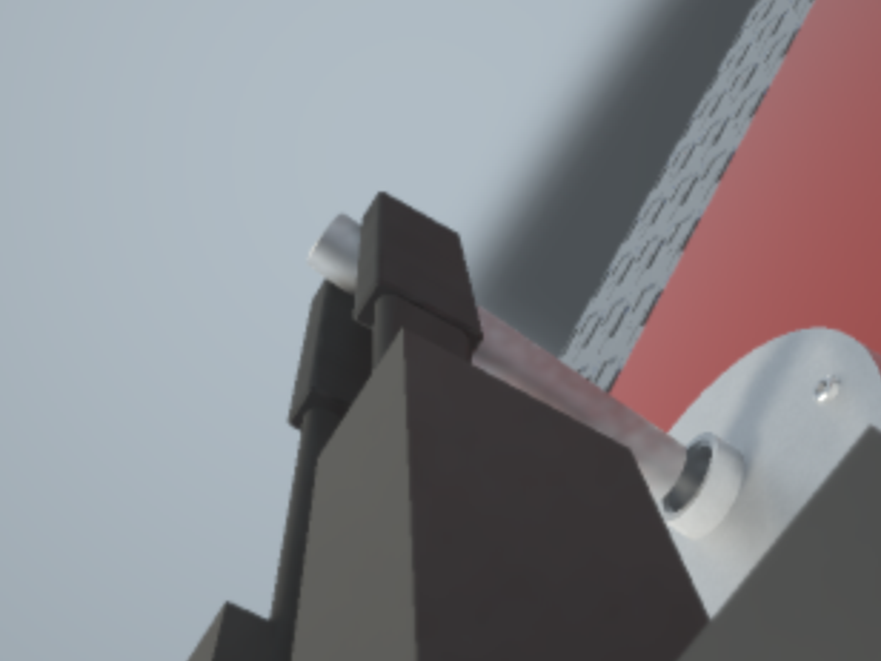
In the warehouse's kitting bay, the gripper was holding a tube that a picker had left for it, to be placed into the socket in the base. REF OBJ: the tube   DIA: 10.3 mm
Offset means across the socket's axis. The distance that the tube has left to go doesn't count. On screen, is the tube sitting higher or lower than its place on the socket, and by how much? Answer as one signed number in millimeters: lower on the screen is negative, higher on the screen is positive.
-1 mm

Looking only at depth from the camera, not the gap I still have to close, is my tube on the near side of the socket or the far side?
It's on the far side.

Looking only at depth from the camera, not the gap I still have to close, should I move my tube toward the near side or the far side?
Toward the near side.

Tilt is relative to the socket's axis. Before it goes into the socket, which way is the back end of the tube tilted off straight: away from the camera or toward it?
The back end is tilted 2° away from the camera.
